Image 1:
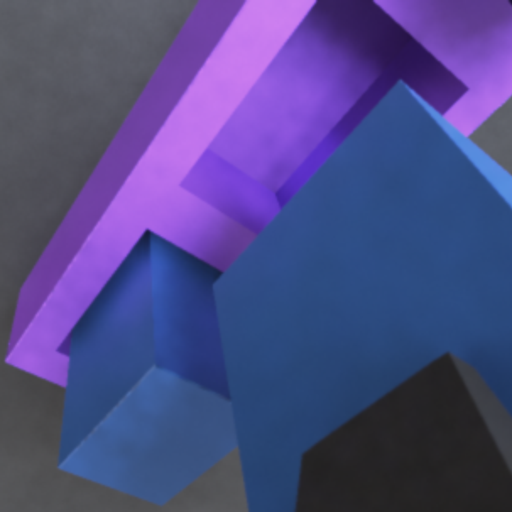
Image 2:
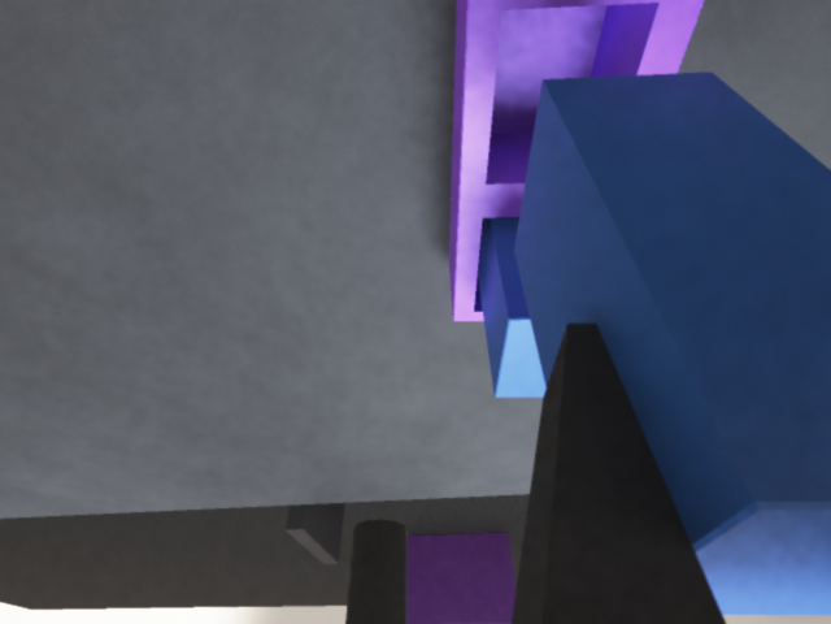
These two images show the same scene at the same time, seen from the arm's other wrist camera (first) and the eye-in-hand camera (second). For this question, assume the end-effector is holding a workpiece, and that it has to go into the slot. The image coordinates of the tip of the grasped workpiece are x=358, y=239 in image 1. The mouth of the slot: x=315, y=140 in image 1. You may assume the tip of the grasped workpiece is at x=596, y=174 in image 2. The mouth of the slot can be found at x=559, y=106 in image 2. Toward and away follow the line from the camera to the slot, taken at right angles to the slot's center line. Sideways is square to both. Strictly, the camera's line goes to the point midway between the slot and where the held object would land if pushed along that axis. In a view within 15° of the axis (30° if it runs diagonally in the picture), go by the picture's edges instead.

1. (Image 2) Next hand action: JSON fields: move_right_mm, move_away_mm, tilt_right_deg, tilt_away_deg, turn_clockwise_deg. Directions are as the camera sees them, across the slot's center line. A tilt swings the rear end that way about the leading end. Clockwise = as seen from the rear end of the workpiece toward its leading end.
{"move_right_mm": -0.3, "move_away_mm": 1.0, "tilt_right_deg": 0, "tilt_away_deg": 0, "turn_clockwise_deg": 0}
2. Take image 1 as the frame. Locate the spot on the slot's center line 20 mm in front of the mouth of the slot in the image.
x=341, y=193
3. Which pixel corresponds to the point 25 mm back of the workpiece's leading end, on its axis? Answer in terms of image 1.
x=414, y=353
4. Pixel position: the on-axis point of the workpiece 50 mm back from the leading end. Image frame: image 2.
x=717, y=406
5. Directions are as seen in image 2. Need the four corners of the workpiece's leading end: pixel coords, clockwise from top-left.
x=541, y=78, x=710, y=71, x=636, y=245, x=513, y=249
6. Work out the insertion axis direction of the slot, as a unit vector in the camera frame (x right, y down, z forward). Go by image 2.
[0.01, -0.73, 0.69]
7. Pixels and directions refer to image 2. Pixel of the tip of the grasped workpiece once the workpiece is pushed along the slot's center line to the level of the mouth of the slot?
x=559, y=102
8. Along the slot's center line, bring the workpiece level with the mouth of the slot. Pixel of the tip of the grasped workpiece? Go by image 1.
x=312, y=145
